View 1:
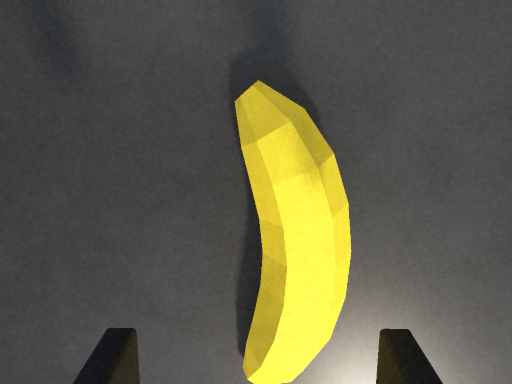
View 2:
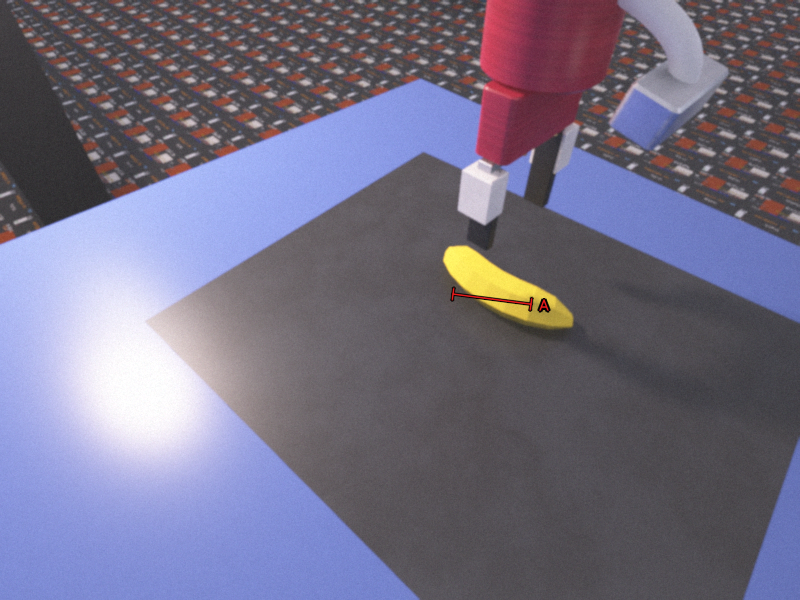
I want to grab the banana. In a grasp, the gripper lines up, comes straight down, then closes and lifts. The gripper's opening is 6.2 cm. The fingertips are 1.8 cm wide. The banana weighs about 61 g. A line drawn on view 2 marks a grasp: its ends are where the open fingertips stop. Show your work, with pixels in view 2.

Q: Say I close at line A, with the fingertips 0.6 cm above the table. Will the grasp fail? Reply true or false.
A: Open fingertips: (453, 294) and (530, 304)
Way in: a finger hits the banana at (538, 288).
Answer: true
